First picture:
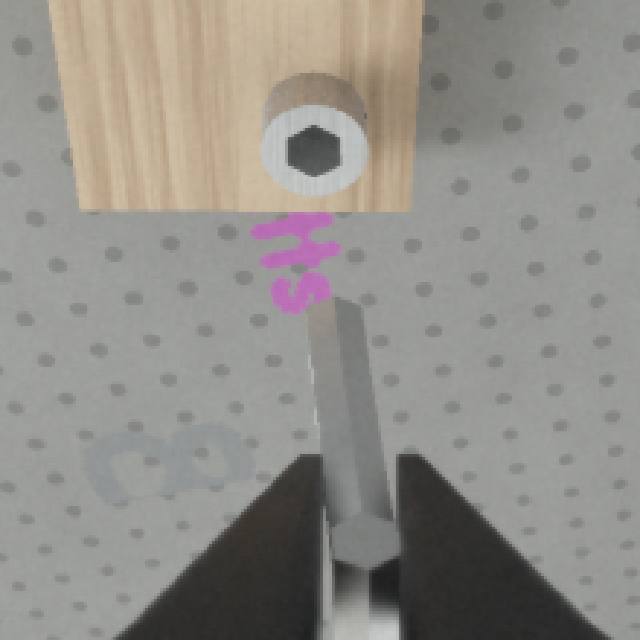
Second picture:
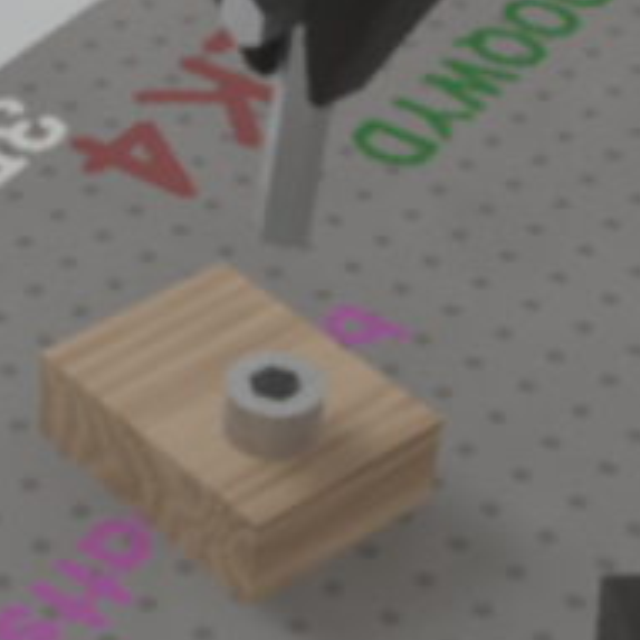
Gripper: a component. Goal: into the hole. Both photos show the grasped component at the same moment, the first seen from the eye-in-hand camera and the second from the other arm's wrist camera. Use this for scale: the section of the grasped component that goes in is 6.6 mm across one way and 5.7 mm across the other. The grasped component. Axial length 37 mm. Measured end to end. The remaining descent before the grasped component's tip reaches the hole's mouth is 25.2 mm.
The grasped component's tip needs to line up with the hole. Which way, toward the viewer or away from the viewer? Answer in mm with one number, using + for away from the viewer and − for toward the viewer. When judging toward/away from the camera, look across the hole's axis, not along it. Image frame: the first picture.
-3.8
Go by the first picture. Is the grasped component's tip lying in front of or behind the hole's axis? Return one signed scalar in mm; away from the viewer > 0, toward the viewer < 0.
3.8
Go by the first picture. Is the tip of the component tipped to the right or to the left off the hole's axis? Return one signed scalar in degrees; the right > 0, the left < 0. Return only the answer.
-4
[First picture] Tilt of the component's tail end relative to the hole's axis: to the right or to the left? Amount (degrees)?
4° right
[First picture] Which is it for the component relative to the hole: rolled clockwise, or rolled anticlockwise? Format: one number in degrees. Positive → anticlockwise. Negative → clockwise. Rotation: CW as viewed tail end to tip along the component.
1
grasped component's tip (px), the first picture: (333, 316)
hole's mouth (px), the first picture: (314, 151)
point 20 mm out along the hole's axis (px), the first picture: (315, 257)
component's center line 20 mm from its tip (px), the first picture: (350, 453)
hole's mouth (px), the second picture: (275, 383)
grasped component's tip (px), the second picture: (280, 234)
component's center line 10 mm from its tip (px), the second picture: (292, 163)
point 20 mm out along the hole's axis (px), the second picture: (289, 251)
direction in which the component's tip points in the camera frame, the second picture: [-0.05, 0.69, 0.72]
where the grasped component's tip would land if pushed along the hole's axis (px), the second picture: (263, 402)
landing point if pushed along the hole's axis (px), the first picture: (329, 178)
